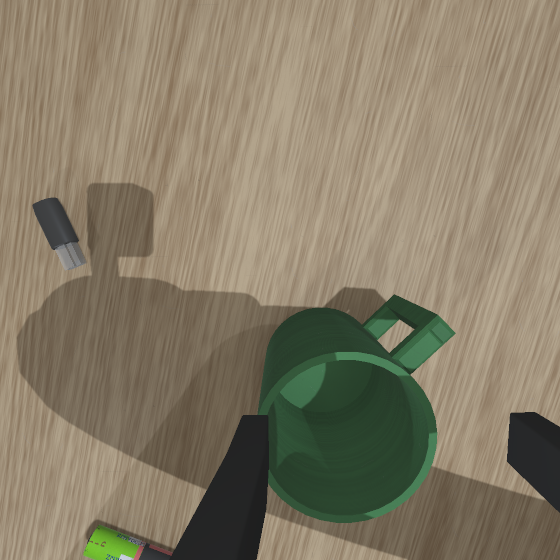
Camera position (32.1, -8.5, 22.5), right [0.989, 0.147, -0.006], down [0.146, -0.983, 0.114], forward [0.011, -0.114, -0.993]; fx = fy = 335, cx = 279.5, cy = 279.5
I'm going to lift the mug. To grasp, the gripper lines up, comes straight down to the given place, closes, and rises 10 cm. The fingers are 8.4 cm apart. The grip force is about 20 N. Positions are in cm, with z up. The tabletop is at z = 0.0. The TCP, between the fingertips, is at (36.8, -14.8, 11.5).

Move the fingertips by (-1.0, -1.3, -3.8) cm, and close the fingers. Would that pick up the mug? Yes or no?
Yes
